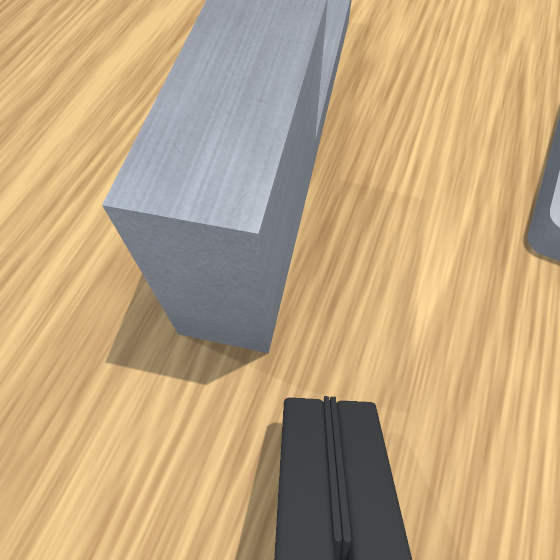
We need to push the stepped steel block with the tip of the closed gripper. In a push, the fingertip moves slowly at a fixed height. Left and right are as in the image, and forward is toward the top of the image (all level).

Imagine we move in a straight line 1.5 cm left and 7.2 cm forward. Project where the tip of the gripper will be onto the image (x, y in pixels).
(268, 200)

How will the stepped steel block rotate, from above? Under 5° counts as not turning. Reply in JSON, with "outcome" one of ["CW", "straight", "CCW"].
{"outcome": "CW"}
